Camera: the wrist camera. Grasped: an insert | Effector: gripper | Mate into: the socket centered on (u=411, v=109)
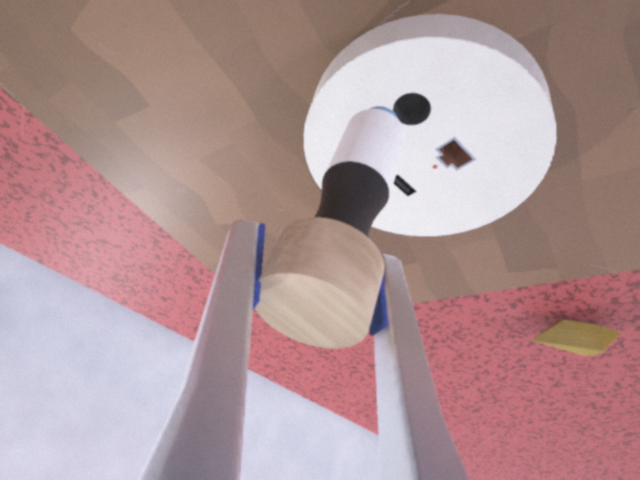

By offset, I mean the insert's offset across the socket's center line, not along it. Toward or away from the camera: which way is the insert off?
Toward the camera
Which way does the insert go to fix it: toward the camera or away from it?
Away from the camera, 6.3 mm.
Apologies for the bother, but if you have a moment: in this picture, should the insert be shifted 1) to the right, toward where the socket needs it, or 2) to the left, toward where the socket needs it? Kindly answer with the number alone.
1
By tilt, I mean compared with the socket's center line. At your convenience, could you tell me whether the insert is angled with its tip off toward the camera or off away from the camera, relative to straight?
Away
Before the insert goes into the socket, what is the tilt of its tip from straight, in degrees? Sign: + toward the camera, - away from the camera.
-3°
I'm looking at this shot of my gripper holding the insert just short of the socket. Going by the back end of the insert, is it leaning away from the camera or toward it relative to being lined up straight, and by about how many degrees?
Toward the camera, 3°
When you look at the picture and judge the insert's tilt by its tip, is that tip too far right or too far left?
The tip is too far right.
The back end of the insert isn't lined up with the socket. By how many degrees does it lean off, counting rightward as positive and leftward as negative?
-6°
